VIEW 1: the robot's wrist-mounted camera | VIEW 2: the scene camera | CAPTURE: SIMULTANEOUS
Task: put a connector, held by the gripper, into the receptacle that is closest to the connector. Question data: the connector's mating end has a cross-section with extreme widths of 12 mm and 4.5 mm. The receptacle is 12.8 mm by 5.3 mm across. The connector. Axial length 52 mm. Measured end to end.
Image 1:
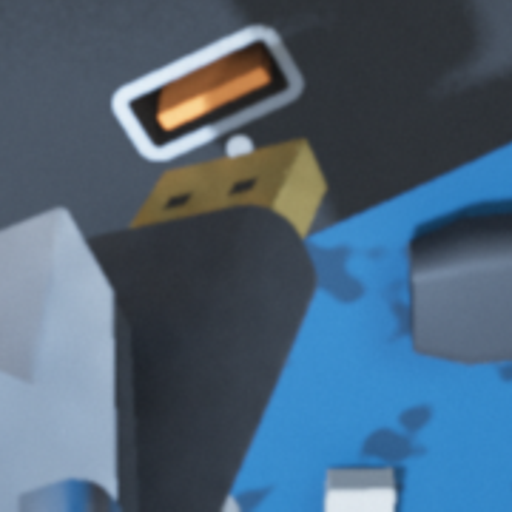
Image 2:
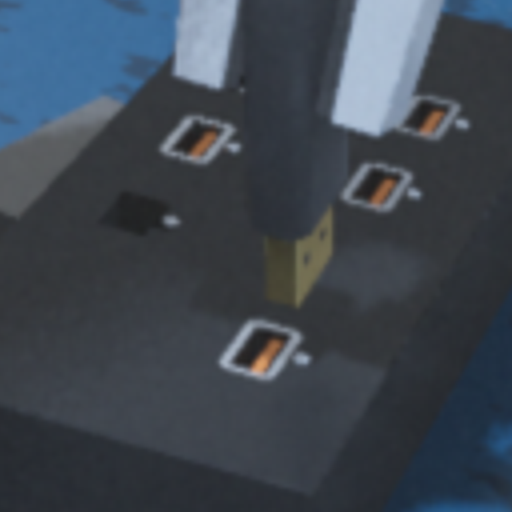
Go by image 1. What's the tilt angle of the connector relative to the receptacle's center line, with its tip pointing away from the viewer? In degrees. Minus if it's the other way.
-2

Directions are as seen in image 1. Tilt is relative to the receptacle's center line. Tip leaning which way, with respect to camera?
Toward the camera.

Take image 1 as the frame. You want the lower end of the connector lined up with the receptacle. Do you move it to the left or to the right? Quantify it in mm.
left, 3 mm

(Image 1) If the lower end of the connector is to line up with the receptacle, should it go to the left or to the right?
left

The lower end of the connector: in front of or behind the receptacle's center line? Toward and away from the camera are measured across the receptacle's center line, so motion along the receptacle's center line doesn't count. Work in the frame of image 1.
behind

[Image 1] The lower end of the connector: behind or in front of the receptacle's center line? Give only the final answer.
behind

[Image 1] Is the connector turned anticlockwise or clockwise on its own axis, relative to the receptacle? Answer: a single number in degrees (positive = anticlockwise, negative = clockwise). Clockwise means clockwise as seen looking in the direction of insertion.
-5

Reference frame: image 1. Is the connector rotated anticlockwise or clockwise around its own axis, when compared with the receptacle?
clockwise

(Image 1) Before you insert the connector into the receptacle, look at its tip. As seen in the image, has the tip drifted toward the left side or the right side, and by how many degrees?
The right side, 15 degrees

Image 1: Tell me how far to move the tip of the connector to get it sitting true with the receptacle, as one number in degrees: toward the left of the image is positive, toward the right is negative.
15°
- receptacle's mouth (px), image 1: (207, 94)
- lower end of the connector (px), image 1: (244, 179)
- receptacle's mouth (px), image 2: (261, 349)
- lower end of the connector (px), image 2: (299, 276)
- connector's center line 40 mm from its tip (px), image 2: (294, 17)
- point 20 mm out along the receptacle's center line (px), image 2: (284, 211)
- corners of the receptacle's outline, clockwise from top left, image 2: (256, 324), (294, 335), (266, 375), (227, 364)
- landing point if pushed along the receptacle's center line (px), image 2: (287, 349)
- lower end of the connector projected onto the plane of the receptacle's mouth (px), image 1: (246, 113)
